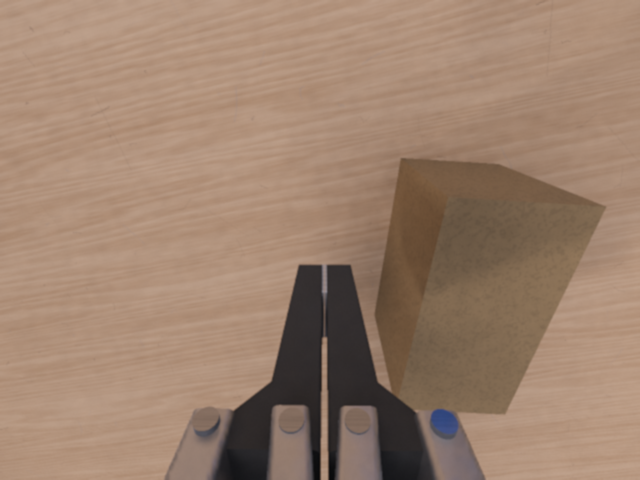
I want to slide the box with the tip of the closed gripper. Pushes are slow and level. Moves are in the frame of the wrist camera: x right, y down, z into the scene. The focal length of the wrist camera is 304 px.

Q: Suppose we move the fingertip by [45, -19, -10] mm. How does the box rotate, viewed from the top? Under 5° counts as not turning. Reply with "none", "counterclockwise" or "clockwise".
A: clockwise

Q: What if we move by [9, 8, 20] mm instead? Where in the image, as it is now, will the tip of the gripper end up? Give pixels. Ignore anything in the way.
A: [343, 297]

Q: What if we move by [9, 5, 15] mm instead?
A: [346, 291]

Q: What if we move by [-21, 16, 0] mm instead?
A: [268, 329]
